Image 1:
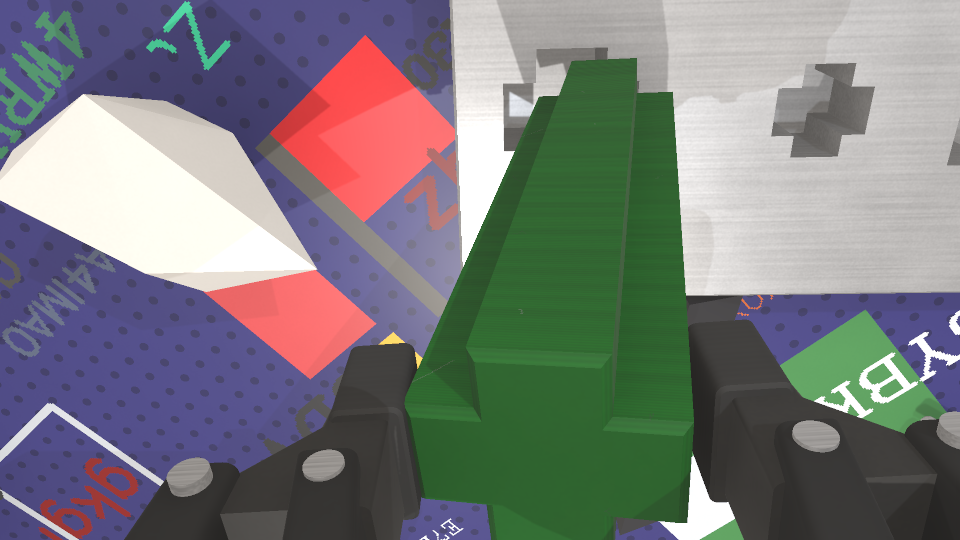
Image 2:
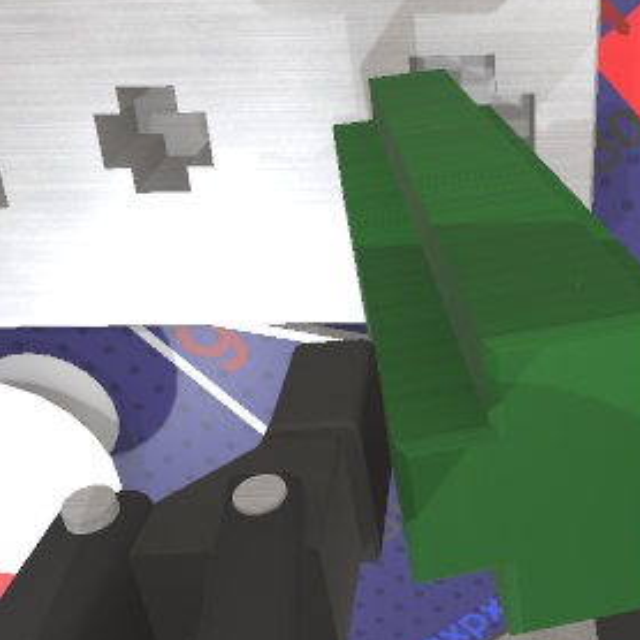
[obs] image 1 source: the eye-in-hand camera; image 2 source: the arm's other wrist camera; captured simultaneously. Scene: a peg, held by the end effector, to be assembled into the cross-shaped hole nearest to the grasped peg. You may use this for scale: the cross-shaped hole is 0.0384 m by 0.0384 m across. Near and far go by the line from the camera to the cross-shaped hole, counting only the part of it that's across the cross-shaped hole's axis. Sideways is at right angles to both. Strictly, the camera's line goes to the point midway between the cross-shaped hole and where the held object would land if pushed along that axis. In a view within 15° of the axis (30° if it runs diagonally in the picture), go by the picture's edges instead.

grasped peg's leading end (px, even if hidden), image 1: [605, 123]
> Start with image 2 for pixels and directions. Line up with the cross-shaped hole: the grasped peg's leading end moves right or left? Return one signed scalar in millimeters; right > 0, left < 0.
8.8
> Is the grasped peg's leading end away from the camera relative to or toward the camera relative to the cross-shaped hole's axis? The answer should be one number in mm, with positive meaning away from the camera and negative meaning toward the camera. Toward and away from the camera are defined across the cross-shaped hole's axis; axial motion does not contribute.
1.6
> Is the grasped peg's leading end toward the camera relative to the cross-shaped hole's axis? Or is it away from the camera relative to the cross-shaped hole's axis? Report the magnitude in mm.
away, 1.6 mm
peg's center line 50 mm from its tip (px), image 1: [591, 199]
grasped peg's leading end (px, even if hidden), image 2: [414, 149]
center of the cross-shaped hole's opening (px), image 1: [570, 116]
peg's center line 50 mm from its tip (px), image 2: [450, 221]
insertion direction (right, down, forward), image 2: [0.02, -0.44, 0.90]
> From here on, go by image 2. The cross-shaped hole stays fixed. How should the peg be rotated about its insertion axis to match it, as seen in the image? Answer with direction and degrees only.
clockwise 4 degrees
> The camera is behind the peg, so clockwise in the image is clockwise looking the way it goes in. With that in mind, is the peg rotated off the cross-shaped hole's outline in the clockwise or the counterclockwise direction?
It's rotated off in the counterclockwise direction.
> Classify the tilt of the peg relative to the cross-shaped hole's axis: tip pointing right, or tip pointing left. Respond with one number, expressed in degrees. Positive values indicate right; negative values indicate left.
-10
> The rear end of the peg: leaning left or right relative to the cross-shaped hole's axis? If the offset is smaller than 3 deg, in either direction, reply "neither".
right
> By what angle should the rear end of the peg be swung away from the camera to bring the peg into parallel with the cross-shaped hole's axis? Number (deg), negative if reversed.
6
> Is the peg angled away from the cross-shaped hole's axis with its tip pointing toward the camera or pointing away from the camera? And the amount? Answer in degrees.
away, 6 deg
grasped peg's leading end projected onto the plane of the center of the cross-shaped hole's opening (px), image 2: [416, 137]
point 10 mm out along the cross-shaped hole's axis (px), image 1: [573, 125]
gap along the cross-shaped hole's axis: 8.5 mm
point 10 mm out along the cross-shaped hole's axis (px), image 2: [453, 149]
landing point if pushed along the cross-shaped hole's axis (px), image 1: [601, 115]
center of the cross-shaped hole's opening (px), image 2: [454, 135]
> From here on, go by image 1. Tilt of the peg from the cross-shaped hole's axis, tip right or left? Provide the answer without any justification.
right
